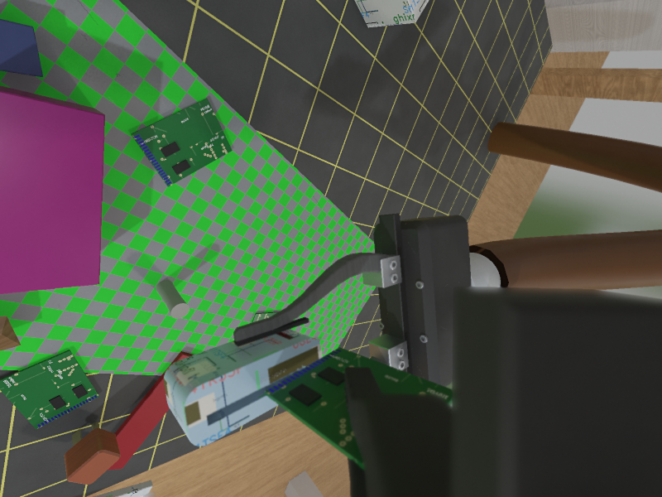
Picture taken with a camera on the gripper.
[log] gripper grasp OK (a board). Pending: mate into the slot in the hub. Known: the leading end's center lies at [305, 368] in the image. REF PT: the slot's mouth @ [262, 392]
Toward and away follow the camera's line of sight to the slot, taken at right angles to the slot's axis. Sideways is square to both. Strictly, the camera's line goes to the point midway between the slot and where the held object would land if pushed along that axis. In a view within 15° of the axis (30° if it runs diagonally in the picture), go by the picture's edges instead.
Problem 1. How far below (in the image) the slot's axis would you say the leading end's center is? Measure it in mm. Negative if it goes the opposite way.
-16.3

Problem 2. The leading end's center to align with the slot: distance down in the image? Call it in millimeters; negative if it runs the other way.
+16.3

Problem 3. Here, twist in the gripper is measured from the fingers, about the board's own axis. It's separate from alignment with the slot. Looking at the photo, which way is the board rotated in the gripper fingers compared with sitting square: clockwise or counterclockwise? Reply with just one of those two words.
counterclockwise

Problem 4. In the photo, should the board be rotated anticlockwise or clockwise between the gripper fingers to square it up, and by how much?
It should be rotated 13° clockwise between the fingers.

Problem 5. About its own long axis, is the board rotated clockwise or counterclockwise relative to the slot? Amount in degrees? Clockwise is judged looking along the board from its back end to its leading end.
counterclockwise, 4 degrees

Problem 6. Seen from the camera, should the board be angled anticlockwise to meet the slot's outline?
No

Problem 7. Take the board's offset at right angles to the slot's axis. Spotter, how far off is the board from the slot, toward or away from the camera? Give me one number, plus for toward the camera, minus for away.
-12.5 mm

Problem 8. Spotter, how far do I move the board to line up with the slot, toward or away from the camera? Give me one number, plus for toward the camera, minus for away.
+12.5 mm

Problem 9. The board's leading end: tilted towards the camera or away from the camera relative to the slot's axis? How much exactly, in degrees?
0 degrees

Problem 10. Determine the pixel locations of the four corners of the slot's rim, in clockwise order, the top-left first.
[206, 415], [305, 366], [306, 374], [207, 426]

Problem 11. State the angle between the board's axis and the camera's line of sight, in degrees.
42 degrees

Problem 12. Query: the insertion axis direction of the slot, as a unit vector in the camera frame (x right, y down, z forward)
[-0.65, 0.00, 0.76]

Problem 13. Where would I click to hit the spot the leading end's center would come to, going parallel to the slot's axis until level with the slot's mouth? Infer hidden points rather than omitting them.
[303, 367]

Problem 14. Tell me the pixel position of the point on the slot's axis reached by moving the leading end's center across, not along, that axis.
[264, 394]

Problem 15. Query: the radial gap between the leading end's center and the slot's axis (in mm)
20.5 mm
